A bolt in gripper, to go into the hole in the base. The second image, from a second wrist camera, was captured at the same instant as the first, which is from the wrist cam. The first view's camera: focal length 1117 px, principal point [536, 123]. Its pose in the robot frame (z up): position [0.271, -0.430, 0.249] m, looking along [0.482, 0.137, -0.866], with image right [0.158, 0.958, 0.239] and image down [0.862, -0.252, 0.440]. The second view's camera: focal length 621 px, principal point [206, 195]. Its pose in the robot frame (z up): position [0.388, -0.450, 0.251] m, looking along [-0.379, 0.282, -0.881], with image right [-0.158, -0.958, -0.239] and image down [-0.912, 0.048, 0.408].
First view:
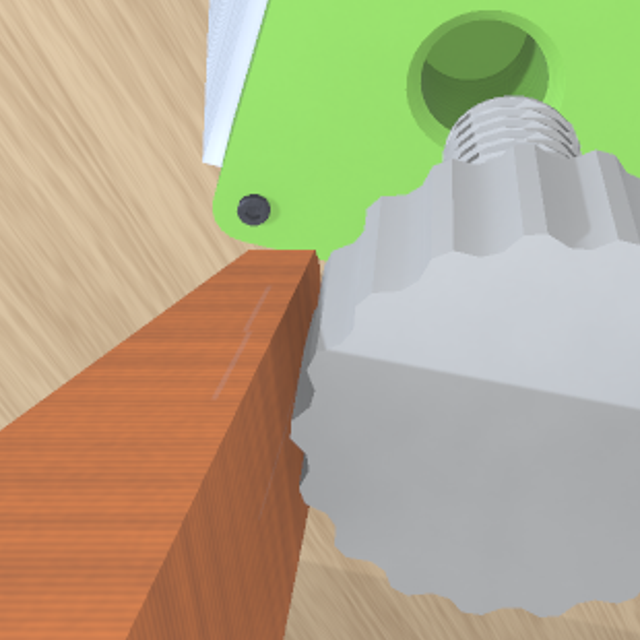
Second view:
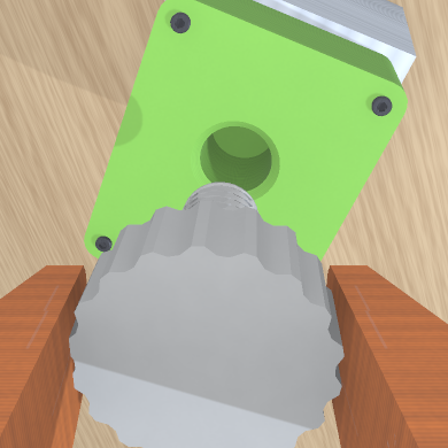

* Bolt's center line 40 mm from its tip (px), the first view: [536, 385]
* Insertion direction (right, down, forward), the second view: [0.14, -0.45, 0.88]
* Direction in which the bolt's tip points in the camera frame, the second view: [0.07, -0.42, 0.90]
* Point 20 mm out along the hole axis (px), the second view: [225, 202]
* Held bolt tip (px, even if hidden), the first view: [511, 154]
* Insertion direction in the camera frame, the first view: [-0.14, -0.41, 0.90]
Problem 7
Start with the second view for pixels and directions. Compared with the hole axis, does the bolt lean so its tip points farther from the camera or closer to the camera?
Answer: Farther
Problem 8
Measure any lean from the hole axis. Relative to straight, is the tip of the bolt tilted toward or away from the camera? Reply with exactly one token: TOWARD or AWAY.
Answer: AWAY
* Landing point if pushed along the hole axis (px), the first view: [489, 77]
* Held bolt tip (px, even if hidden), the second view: [221, 215]
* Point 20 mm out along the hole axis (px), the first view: [504, 151]
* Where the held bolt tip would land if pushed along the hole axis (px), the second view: [233, 168]
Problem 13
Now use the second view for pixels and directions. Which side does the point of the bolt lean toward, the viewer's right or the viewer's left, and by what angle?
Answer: The viewer's left, 3.4°
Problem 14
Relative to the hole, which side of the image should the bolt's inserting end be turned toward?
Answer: Right
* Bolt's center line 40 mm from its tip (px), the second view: [206, 336]
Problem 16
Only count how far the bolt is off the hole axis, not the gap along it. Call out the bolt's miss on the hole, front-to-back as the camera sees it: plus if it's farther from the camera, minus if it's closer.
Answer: +1.3 mm
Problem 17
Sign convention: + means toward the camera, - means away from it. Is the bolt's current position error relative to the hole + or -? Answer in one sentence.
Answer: The error is -.
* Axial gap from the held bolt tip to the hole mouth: 23.5 mm
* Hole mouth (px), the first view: [486, 86]
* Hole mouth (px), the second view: [234, 163]
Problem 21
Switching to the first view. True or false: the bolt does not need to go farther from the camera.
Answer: False
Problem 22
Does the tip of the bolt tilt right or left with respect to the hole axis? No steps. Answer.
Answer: Right
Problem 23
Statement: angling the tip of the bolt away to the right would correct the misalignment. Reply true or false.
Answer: false
